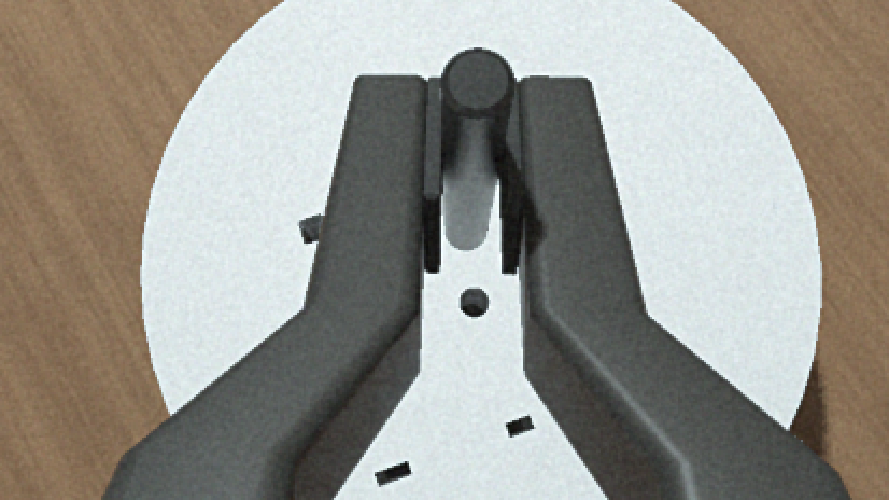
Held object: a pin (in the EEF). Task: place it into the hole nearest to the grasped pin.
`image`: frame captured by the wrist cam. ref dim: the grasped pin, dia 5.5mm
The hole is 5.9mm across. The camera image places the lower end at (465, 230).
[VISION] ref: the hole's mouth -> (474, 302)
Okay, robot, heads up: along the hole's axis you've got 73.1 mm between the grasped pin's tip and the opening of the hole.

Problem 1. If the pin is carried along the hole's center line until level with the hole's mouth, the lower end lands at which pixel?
(460, 300)
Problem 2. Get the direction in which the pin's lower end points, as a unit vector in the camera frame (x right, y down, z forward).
[0.03, 0.30, 0.95]
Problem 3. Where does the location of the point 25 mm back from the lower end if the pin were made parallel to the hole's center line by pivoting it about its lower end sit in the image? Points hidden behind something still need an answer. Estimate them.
(469, 185)
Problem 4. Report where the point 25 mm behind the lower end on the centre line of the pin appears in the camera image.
(469, 185)
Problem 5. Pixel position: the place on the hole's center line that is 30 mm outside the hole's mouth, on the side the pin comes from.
(478, 280)
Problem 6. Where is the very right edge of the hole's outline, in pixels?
(489, 302)
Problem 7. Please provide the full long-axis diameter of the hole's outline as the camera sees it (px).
31
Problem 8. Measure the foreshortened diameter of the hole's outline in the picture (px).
30
